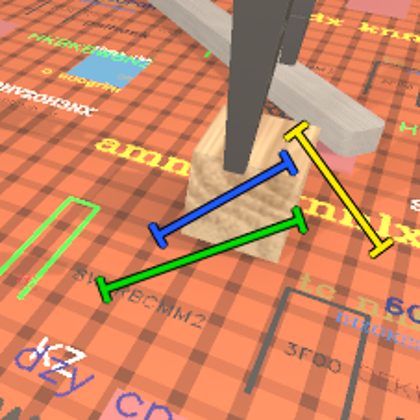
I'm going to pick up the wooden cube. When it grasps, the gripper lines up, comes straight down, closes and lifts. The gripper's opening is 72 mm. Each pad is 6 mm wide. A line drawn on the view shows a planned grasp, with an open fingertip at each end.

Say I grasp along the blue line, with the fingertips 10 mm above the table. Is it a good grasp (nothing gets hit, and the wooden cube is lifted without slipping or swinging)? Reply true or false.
true
